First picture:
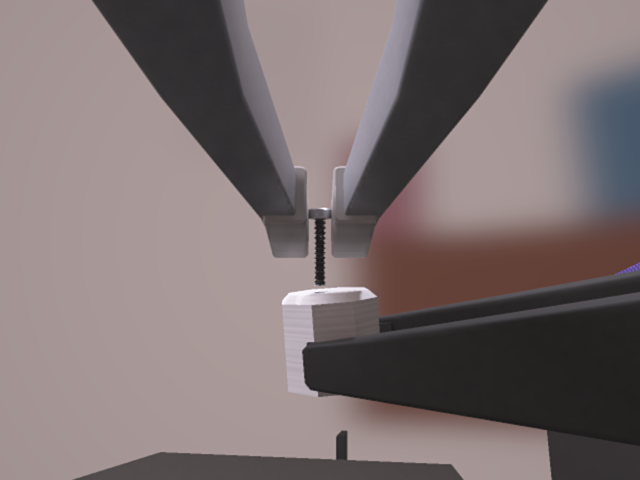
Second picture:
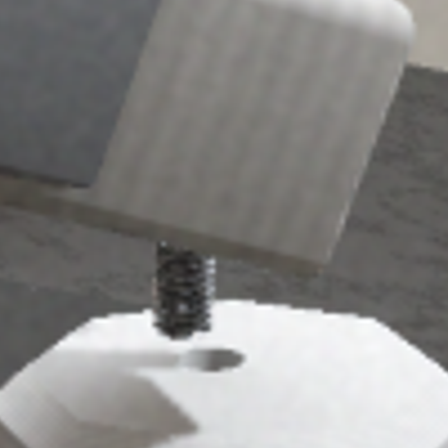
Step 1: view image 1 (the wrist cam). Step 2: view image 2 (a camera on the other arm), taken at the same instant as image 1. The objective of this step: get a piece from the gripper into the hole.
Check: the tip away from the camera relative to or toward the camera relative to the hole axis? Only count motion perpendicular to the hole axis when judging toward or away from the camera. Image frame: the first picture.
Toward
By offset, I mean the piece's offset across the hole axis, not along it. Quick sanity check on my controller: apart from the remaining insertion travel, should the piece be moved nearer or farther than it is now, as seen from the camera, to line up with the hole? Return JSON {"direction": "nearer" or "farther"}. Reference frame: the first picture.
{"direction": "farther"}
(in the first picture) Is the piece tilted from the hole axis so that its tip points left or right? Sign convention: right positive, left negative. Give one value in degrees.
-4
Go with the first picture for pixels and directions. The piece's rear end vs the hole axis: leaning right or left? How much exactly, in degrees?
Right, 4°
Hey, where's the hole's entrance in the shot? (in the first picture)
(321, 292)
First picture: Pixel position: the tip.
(320, 285)
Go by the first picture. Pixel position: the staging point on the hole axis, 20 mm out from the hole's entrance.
(315, 209)
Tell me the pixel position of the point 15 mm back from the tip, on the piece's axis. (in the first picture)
(320, 222)
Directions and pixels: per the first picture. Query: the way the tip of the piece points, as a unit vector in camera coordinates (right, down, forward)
[0.00, 1.00, -0.03]
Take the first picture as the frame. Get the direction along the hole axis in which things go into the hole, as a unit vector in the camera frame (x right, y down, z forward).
[0.07, 1.00, -0.02]
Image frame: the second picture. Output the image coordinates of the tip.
(182, 329)
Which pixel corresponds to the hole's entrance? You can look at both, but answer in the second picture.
(210, 358)
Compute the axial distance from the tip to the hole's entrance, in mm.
1.6 mm
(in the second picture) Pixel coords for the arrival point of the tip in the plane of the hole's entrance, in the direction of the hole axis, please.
(182, 361)
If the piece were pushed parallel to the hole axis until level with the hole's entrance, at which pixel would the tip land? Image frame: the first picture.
(320, 292)
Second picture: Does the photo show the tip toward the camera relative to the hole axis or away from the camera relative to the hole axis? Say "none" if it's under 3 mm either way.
none
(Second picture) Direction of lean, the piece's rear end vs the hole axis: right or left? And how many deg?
Right, 2°
